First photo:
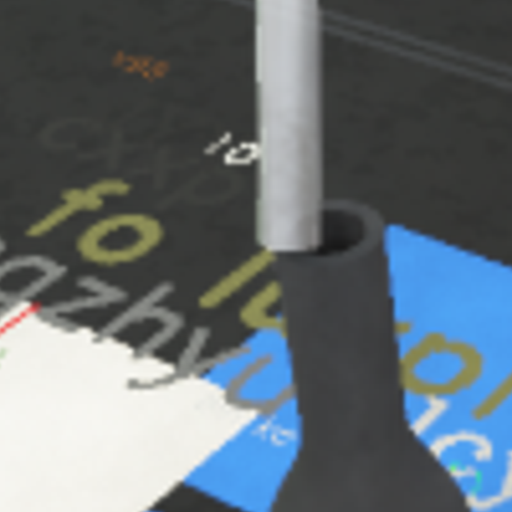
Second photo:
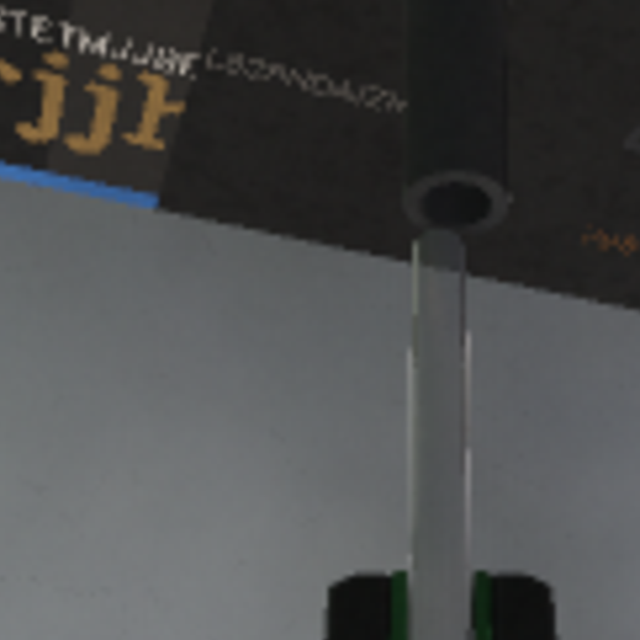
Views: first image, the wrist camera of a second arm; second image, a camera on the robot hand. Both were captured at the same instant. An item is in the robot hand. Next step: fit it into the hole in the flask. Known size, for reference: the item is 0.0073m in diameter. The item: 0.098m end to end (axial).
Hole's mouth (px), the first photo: (327, 232)
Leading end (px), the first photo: (289, 242)
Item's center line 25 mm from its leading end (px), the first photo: (287, 42)
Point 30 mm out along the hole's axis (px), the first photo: (299, 22)
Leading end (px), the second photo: (438, 250)
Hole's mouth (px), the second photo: (456, 205)
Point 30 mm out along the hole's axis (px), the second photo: (456, 405)
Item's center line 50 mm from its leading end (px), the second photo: (440, 527)
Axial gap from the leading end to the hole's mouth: 3 mm
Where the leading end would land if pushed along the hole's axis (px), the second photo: (438, 233)
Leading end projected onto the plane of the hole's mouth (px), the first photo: (292, 260)
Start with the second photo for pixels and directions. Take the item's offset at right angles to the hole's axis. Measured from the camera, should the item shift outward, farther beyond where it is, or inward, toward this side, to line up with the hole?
Inward
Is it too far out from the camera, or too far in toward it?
Too far out from the camera, 7 mm.
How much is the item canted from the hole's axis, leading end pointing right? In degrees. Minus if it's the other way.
-0.3
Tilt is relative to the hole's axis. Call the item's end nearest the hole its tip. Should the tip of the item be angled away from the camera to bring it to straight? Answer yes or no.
no
